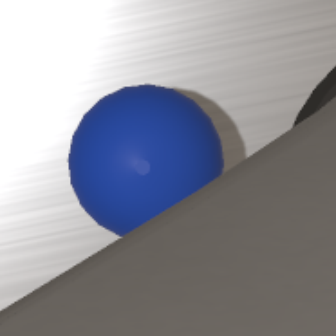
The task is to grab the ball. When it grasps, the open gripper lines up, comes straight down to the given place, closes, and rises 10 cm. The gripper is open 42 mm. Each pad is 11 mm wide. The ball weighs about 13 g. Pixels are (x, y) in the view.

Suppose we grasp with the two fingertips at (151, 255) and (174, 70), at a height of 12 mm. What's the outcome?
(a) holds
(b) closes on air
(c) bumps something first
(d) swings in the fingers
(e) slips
a
